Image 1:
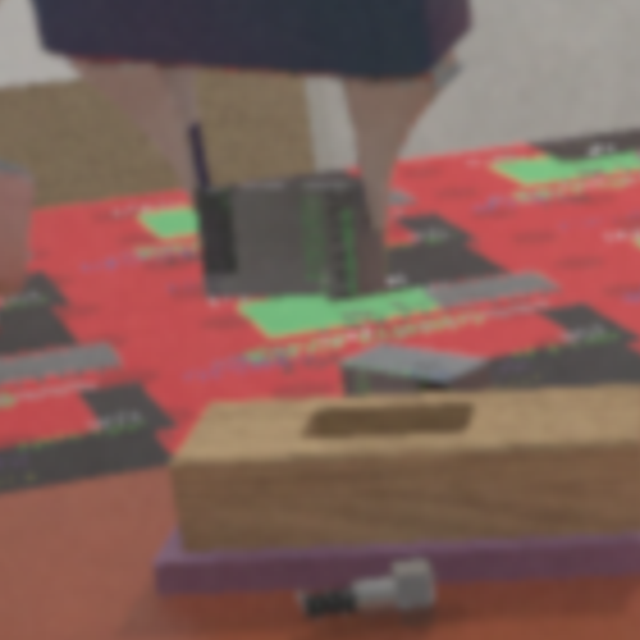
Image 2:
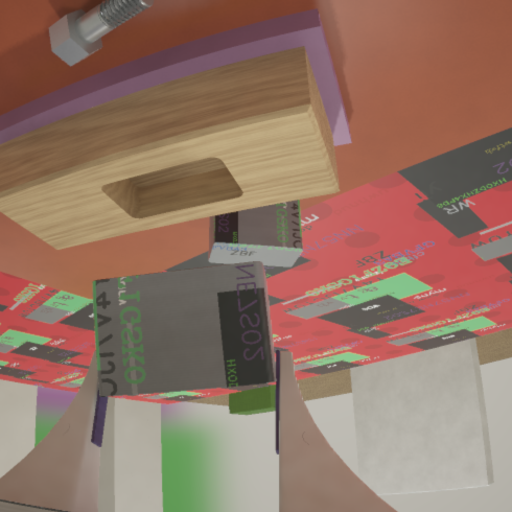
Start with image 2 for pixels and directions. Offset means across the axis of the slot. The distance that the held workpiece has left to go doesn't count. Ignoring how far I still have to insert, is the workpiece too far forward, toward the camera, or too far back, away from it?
It's too far forward.
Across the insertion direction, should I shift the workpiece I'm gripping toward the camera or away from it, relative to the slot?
I should shift it away from the camera.
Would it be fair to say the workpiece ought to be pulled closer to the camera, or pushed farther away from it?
pushed
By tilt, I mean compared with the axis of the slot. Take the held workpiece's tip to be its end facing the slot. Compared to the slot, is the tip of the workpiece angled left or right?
Left.
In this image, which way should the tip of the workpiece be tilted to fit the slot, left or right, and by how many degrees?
Right, 6.2 degrees
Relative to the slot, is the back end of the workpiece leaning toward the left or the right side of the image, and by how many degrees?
Toward the right side, 6.2 degrees
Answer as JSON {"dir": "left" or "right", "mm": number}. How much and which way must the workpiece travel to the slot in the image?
{"dir": "left", "mm": 5}
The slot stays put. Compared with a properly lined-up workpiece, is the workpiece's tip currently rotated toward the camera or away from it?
The tip is rotated 10.6° toward the camera.
